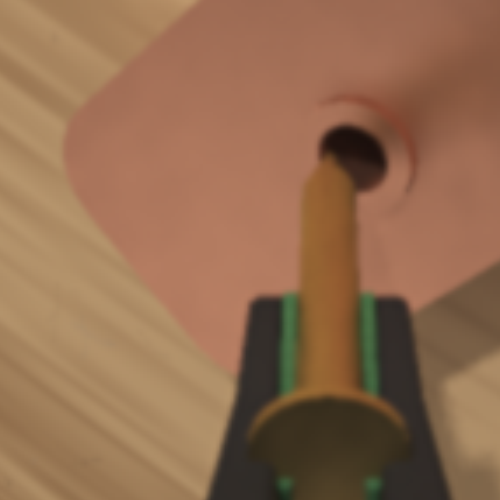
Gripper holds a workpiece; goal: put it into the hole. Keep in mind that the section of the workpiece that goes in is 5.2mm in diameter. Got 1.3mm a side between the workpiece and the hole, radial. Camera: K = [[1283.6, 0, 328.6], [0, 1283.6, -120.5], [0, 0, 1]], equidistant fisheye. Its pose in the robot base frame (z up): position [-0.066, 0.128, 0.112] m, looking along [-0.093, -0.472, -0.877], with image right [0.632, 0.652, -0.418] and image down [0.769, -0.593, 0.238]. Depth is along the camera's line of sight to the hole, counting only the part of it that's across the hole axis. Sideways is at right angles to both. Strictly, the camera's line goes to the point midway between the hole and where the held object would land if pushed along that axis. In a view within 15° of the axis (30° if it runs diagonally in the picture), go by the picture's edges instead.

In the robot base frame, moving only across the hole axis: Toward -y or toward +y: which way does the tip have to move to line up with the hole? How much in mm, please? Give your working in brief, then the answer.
Move to the right ≈ 2.0 mm, along [0.99, 0.14, 0.00]
Move away from the viewer ≈ -1.5 mm, along [0.14, -0.99, 0.00]
y: 2.0 × 0.14 + -1.5 × -0.99 = 1.8 mm
=> 1.8 mm +y
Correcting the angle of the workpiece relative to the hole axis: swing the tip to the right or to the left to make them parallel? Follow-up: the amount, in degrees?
20° right
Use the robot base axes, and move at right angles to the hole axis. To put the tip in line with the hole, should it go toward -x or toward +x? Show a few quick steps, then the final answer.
Move to the right ≈ 2.0 mm, along [0.99, 0.14, 0.00]
Move away from the viewer ≈ -1.5 mm, along [0.14, -0.99, 0.00]
x: 2.0 × 0.99 + -1.5 × 0.14 = 1.8 mm
=> +x
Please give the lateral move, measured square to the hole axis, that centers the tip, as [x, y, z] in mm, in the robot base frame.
[1.7, 1.7, 0.0]
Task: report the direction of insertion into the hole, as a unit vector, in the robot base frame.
[0.00, 0.00, -1.00]
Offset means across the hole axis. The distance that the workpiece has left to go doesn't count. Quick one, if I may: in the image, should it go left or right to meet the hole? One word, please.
right
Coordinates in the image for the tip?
(329,155)
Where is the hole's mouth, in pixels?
(352,159)
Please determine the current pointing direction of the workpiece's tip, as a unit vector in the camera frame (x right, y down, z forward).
[0.00, -0.27, 0.96]
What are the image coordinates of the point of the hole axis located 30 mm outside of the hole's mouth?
(205,309)
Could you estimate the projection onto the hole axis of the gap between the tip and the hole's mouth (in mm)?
0.3
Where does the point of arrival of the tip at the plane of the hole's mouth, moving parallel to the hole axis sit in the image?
(330,154)
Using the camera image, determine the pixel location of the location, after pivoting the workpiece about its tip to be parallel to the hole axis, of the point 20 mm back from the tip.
(234,248)
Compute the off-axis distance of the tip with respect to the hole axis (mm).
2.5
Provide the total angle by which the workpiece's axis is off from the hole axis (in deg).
25
